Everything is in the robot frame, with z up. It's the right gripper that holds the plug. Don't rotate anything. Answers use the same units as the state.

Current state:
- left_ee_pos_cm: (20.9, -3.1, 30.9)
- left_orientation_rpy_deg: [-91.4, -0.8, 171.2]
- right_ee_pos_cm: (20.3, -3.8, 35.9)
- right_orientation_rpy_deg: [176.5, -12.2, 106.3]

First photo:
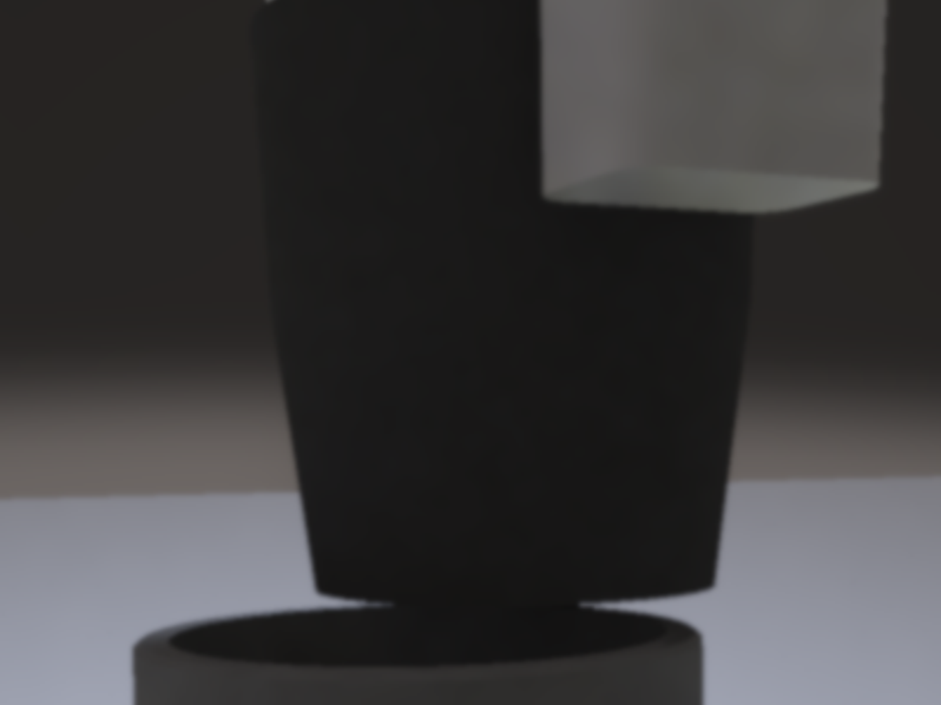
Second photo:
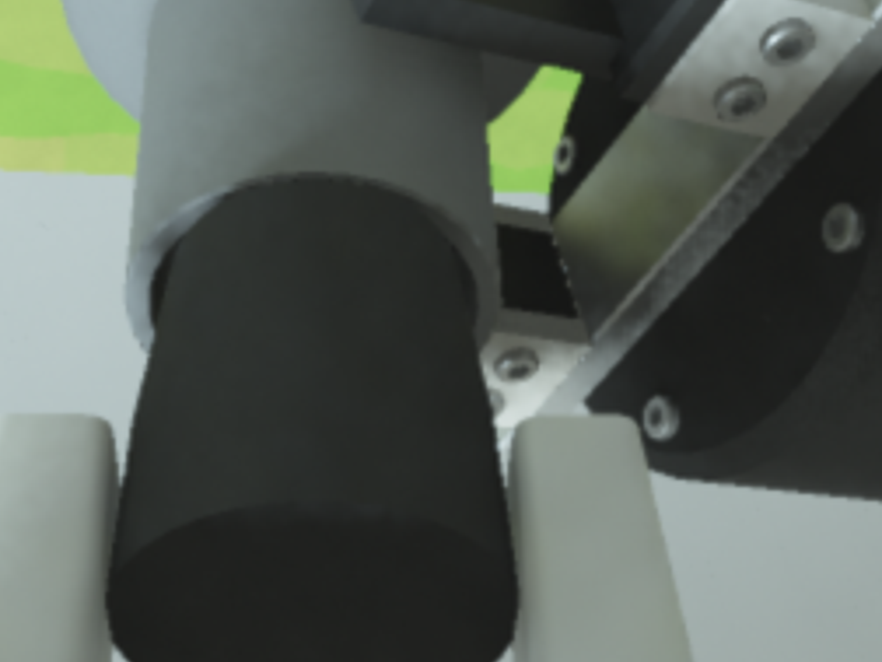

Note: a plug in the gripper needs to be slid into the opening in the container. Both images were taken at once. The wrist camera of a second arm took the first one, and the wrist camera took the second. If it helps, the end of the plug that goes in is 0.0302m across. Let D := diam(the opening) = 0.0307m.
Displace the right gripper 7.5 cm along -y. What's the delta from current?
(0.0, -7.5, 0.0)

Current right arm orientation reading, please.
[176.5, -12.2, 106.3]
